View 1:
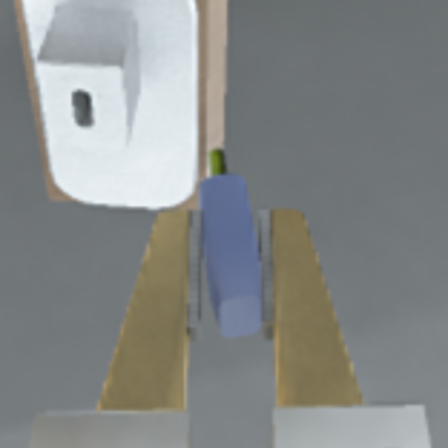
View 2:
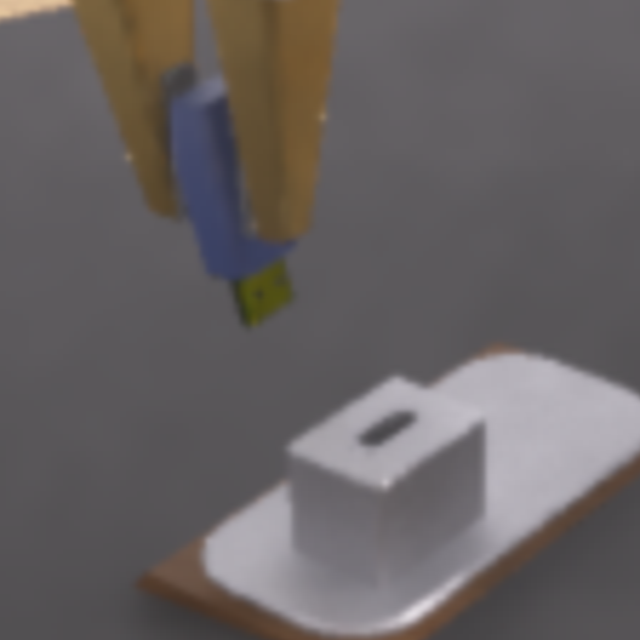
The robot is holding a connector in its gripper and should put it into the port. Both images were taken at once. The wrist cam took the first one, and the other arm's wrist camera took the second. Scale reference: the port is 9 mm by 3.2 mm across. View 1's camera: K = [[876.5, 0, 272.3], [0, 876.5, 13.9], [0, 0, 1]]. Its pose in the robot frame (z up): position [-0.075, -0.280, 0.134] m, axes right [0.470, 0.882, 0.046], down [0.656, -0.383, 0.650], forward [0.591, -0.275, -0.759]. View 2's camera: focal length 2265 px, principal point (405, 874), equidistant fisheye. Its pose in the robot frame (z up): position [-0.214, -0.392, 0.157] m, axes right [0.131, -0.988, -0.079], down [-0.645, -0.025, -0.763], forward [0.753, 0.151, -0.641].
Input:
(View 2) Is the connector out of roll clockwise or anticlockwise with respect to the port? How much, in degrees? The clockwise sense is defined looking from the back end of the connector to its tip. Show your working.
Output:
Across its tip, its midline runs from (245, 328) to (290, 296)
Matched to the port, that would run from (245, 328) to (291, 296)
So it's rolled about 2° anticlockwise
Final answer: 2 degrees anticlockwise
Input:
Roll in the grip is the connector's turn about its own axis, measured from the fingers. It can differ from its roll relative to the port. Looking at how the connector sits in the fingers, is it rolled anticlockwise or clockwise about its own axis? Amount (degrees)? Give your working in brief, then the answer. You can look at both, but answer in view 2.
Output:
Across its tip, its midline runs from (245, 328) to (290, 296)
Square in the fingers, that would run from (245, 328) to (290, 296)
So it's rolled about 0°
Final answer: 0 degrees
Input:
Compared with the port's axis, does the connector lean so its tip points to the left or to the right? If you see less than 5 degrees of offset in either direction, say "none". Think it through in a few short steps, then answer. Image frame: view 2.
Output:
Tip at (268, 312)
20 mm back along its center line: (226, 156)
If it were straight, that would be at (260, 157)
The difference has a component of 35.4 px to the left
At about 8.96 px/mm, that's 35.4 / 8.96 = 4.0 mm
Its back end leans asin(4.0 / 20) = 12° that way, so its tip points to the right
Final answer: right
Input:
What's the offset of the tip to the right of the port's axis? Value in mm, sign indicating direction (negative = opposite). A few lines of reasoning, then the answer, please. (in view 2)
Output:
Tip at (268, 312), port at (387, 428)
Gap along the axis ≈ 5.1 mm
Pushed straight in, it lands at (270, 350)
Its miss has a component of 114.3 px to the left
Scale that way ≈ 8.79 px/mm
Offset = 114.3 / 8.79 = 13.0 mm
Final answer: -13.0
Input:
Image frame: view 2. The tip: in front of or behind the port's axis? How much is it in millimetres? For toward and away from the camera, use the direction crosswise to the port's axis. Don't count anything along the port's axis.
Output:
18.5 mm behind
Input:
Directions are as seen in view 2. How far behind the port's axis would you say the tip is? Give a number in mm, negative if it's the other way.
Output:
+18.5
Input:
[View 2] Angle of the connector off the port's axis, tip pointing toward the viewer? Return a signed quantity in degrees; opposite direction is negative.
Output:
+5
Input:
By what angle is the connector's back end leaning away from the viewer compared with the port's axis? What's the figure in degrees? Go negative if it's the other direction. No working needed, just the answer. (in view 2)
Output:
+5
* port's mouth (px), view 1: (82, 109)
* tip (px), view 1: (216, 165)
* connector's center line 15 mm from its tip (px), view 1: (228, 240)
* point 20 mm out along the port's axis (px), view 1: (53, 211)
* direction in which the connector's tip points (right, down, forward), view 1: [-0.17, -0.60, 0.79]
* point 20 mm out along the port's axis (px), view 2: (384, 269)
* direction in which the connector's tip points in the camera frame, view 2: [0.21, 0.76, 0.61]
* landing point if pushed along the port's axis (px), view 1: (219, 140)
